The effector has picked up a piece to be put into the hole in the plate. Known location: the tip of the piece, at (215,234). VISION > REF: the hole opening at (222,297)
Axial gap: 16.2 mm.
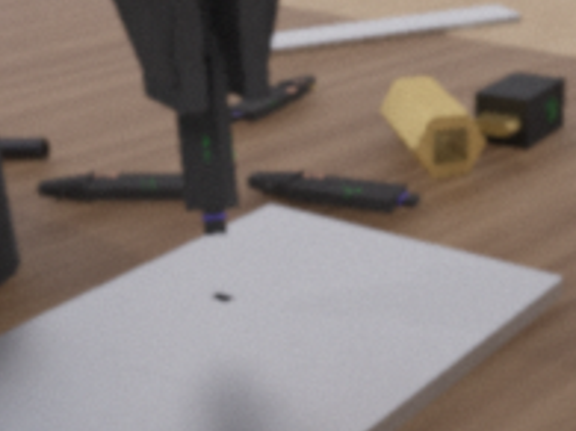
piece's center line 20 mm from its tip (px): (204,133)
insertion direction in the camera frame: [0.05, 0.91, 0.42]
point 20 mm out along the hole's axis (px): (212,208)
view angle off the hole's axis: 64 degrees
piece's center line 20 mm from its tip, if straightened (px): (204,138)
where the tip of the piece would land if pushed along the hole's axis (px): (223,307)
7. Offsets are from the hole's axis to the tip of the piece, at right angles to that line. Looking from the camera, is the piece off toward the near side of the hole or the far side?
Near side
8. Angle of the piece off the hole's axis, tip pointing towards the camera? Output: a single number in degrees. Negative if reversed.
19
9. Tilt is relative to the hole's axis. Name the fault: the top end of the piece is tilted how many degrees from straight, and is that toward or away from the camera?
19 degrees away from the camera
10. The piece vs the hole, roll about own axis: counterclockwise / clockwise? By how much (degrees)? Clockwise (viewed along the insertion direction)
Hard to tell from this view: probably between 31 degrees clockwise and 25 degrees counterclockwise. I'd look again from closer, or from another side.
